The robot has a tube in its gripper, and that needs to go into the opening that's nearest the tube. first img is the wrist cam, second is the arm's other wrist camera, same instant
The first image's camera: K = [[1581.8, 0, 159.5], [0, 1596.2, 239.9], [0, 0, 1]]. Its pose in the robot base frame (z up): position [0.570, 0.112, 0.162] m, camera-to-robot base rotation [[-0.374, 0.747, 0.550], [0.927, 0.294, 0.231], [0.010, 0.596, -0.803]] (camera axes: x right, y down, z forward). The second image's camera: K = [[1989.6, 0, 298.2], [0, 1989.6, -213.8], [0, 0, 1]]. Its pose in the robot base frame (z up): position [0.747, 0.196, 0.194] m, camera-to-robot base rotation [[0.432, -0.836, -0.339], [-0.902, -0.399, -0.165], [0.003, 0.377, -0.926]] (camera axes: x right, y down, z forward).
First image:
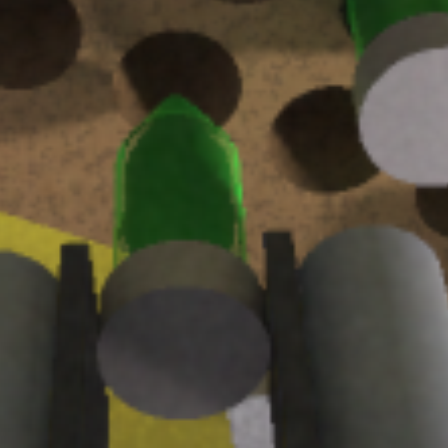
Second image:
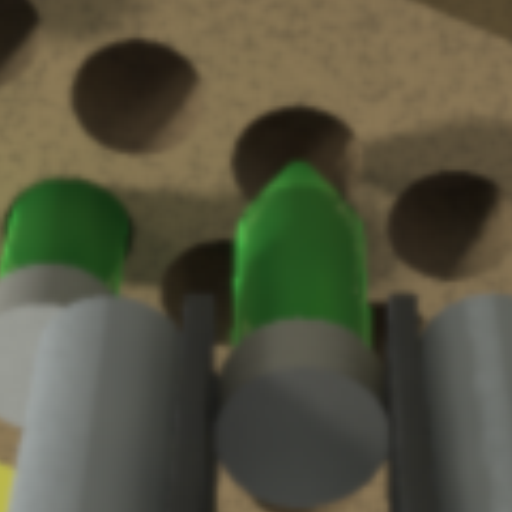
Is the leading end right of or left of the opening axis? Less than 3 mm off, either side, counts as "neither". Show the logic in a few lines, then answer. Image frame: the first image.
Leading end at (175, 108), opening at (177, 87)
Gap along the axis ≈ 3.0 mm
Pushed straight in, it lands at (174, 92)
Its miss has a component of 2.3 px left
Scale that way ≈ 9.66 px/mm
Offset = 2.3 / 9.66 = 0.2 mm
Final answer: neither
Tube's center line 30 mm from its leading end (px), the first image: (181, 292)
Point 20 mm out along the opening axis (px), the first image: (181, 200)
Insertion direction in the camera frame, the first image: [-0.01, -0.60, 0.80]
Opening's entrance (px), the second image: (297, 163)
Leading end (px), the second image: (300, 175)
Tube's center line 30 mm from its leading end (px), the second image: (301, 371)
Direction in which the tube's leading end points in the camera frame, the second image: [0.00, -0.38, 0.93]
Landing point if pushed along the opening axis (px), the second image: (300, 158)
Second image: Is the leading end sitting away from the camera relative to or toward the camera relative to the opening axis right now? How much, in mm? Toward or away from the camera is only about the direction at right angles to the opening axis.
Toward, 0.5 mm
